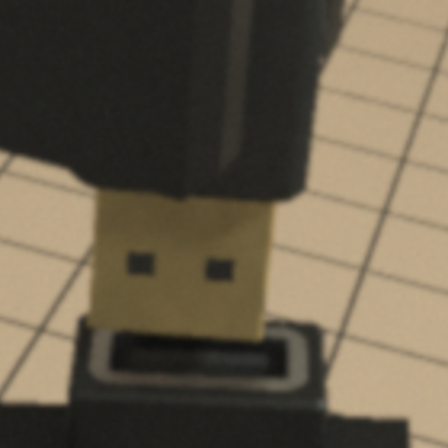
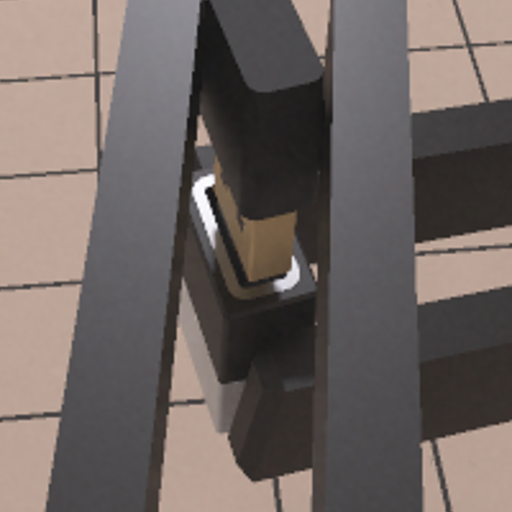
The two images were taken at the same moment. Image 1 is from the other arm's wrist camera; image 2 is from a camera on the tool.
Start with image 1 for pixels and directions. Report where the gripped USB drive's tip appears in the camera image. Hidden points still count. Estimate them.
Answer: (175, 318)
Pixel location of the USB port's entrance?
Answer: (199, 355)
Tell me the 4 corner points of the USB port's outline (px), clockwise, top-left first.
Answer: (111, 330), (289, 338), (290, 381), (106, 373)
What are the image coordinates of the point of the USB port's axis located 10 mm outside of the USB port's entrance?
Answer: (204, 234)
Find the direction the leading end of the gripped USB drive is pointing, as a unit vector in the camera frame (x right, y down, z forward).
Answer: [-0.07, 0.84, 0.53]
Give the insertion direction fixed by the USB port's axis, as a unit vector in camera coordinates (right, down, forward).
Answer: [-0.03, 0.85, 0.53]
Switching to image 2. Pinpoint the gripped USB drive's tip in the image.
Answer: (251, 229)
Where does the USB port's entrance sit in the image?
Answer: (245, 231)
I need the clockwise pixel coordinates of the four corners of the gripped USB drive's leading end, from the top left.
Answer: (212, 187), (253, 177), (292, 272), (249, 283)
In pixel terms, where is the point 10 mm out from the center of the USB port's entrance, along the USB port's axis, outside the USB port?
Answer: (249, 174)
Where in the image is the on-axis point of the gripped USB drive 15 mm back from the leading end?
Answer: (257, 134)
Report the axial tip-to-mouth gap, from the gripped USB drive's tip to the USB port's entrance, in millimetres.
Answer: 3.0 mm
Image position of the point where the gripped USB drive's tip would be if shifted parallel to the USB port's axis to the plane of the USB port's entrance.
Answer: (250, 245)
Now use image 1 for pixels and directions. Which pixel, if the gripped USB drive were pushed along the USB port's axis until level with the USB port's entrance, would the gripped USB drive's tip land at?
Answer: (174, 353)
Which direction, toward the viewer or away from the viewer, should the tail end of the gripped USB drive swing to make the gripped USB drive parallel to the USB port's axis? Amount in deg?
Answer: 0°
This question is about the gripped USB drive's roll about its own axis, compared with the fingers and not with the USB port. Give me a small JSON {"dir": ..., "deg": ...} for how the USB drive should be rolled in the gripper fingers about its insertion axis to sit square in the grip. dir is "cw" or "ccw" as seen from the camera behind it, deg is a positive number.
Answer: {"dir": "cw", "deg": 22}
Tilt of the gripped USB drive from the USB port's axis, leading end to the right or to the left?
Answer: left
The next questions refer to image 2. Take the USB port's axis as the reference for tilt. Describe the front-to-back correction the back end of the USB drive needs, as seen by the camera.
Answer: Leaning toward the camera
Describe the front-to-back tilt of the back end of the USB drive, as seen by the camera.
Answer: Leaning away from the camera
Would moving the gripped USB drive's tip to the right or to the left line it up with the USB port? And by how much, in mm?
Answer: left, 0.6 mm
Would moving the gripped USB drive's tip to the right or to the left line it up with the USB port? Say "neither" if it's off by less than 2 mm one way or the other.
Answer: neither
